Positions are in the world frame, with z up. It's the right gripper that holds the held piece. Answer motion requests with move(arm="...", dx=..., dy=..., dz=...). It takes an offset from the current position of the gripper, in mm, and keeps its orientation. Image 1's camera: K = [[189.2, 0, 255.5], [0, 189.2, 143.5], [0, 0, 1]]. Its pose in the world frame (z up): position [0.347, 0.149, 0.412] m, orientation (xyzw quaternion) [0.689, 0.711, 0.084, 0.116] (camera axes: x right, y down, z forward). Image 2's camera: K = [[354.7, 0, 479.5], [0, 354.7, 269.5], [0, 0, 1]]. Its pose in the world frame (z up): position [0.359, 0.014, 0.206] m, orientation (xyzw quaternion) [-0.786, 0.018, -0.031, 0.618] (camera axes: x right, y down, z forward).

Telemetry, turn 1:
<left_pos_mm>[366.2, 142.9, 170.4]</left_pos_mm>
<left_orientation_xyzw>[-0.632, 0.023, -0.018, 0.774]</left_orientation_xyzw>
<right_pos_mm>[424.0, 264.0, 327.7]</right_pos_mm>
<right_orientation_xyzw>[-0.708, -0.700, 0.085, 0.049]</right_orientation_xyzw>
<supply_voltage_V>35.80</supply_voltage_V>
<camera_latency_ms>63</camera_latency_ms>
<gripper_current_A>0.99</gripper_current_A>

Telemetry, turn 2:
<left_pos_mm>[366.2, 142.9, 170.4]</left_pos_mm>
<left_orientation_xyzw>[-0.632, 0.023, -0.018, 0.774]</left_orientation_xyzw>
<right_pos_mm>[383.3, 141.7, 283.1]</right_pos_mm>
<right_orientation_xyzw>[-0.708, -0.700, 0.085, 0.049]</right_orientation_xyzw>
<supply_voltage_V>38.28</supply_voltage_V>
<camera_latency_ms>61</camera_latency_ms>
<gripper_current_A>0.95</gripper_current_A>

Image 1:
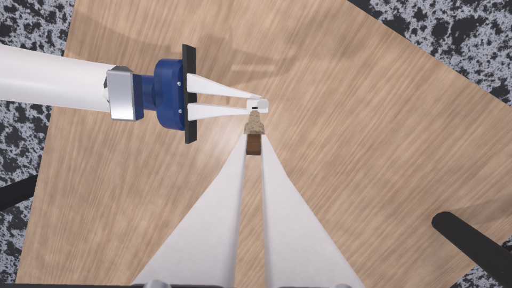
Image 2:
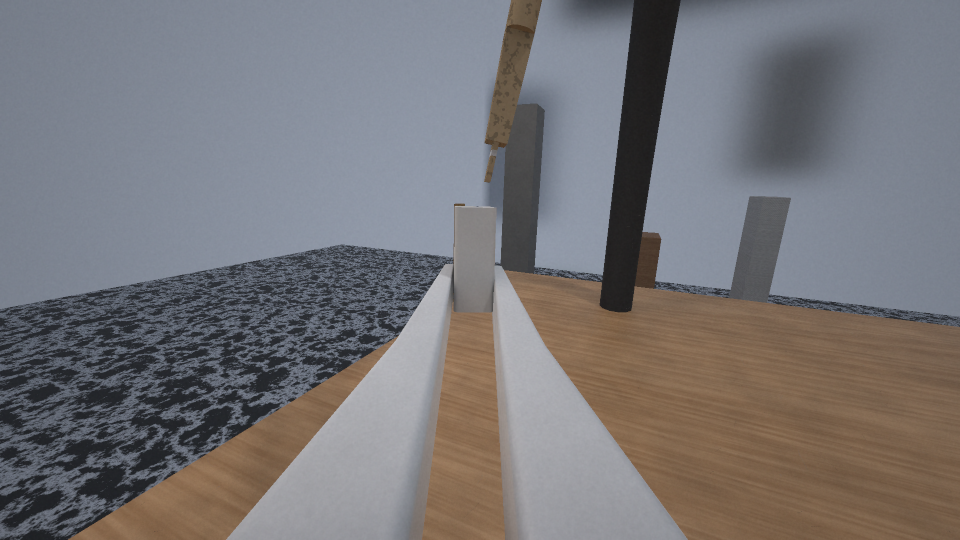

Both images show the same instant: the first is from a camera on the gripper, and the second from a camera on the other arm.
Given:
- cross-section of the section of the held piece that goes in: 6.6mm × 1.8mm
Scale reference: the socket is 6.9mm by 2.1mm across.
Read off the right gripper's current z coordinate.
283.1

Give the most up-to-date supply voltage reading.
38.28 V

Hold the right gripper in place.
move(arm="right", dx=0.0, dy=0.0, dz=0.0)

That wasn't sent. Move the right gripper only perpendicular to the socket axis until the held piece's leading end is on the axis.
move(arm="right", dx=-2.4, dy=0.0, dz=0.0)

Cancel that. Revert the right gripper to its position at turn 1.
move(arm="right", dx=40.7, dy=122.3, dz=44.6)
